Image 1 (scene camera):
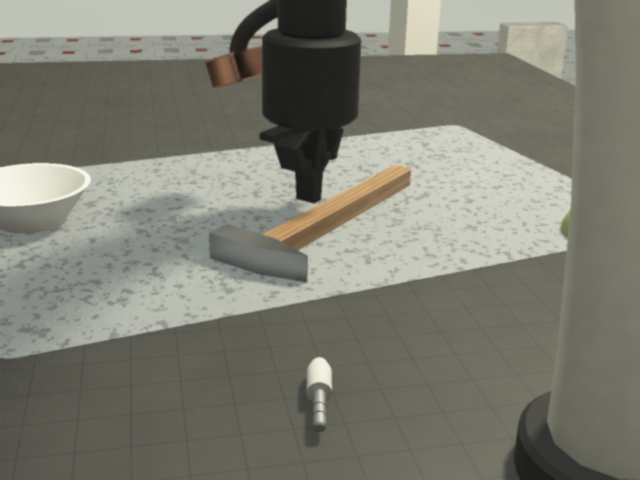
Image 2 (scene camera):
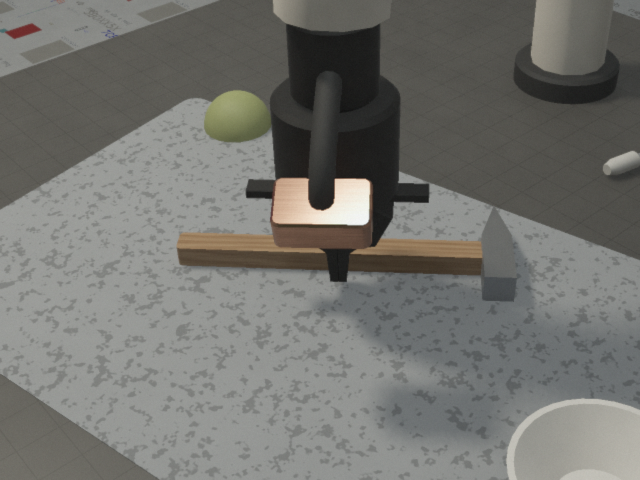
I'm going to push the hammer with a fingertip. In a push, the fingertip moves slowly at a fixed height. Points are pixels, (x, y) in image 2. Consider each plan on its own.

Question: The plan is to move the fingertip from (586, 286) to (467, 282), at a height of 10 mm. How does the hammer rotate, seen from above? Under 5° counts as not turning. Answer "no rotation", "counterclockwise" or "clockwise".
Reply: clockwise

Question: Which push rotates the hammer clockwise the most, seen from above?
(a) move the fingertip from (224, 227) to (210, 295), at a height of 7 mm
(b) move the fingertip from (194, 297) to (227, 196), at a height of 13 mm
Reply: (b)

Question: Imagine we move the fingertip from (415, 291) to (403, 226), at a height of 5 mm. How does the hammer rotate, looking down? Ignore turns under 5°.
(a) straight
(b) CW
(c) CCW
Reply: b

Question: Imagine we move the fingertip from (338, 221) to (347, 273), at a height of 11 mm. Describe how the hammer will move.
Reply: It slides, and turns counterclockwise by about 25° (seen from above).

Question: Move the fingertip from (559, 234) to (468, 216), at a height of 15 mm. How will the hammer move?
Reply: It slides, and turns counterclockwise by about 30° (seen from above).

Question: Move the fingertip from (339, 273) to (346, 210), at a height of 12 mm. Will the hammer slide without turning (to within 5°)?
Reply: No.
